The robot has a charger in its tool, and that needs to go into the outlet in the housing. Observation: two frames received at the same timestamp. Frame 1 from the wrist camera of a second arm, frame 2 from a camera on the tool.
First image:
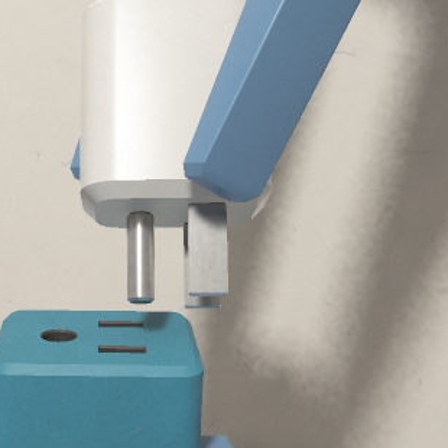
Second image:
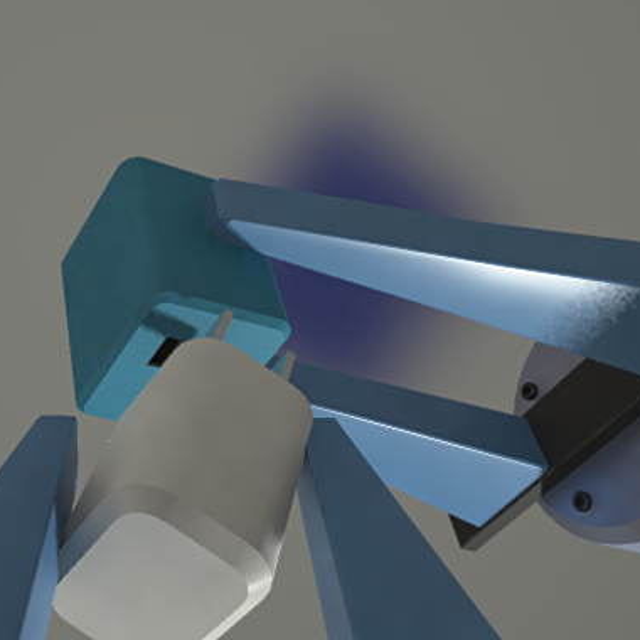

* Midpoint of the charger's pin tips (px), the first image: [175, 302]
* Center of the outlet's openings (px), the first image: [92, 335]
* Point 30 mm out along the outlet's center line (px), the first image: [93, 166]
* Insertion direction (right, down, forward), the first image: [0.00, 0.95, 0.30]
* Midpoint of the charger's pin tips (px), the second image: [235, 359]
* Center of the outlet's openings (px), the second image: [182, 376]
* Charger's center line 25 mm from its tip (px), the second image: [198, 456]
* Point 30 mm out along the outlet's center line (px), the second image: [211, 519]
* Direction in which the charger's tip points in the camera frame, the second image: [0.29, -0.49, 0.82]
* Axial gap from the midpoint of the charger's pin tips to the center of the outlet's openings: 7 mm
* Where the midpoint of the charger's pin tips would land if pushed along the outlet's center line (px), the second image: [227, 329]
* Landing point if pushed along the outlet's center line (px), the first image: [173, 340]
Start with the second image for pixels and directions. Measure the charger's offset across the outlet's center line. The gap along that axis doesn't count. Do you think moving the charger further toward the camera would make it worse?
Yes
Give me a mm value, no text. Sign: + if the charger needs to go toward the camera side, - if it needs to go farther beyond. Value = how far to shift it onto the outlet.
-10
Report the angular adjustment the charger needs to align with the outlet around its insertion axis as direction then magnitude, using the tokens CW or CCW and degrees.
CCW 2.1
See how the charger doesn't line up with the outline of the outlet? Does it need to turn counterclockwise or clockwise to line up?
counterclockwise
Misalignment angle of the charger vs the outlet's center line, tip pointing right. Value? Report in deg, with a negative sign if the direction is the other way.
22.1
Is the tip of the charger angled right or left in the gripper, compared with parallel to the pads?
Right
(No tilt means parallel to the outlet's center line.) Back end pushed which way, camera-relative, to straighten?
Away from the camera.
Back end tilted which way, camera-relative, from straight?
Toward the camera.
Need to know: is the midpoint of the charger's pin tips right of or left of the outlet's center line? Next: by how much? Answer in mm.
10 mm right
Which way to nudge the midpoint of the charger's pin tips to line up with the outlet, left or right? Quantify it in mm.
10 mm left
